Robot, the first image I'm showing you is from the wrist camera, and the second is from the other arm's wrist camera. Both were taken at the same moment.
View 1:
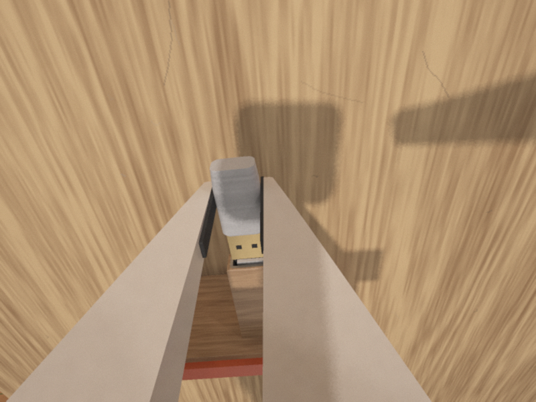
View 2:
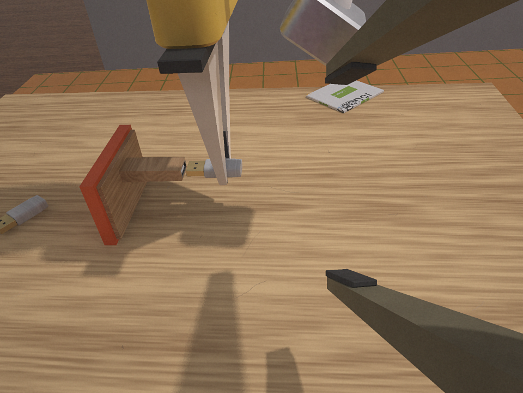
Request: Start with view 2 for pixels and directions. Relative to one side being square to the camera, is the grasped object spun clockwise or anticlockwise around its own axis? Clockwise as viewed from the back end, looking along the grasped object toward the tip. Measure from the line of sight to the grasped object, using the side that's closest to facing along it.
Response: anticlockwise
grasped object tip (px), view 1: (249, 254)
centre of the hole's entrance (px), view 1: (250, 260)
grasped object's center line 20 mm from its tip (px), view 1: (240, 208)
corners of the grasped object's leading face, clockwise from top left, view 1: (232, 251), (266, 248), (266, 257), (231, 260)
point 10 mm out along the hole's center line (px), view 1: (246, 239)
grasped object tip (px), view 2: (187, 168)
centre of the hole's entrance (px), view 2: (183, 168)
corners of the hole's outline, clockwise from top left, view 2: (184, 160), (186, 166), (182, 176), (181, 171)
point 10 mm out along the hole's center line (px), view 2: (198, 168)
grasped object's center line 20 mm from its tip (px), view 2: (217, 168)
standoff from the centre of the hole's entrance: 2.9 mm
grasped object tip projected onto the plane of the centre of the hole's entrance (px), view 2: (183, 168)
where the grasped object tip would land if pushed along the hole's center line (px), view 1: (250, 260)

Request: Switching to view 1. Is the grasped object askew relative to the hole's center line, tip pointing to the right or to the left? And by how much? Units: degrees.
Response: 0.8° right
